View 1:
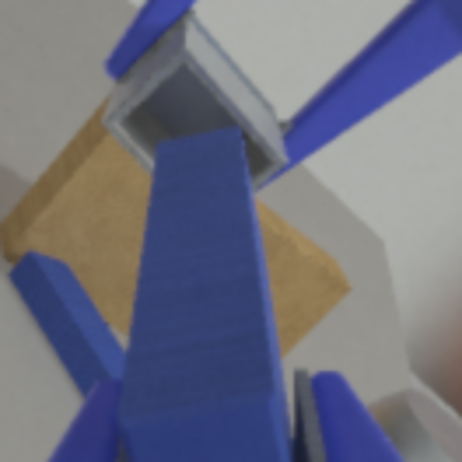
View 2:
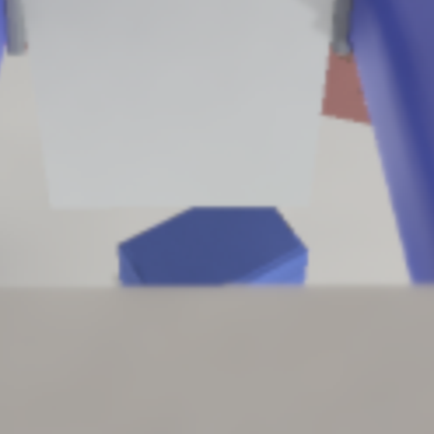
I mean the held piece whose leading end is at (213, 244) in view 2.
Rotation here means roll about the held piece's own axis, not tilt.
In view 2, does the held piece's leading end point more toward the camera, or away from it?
toward

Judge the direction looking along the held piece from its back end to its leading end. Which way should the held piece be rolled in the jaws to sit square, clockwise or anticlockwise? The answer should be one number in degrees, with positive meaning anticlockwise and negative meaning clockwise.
-10
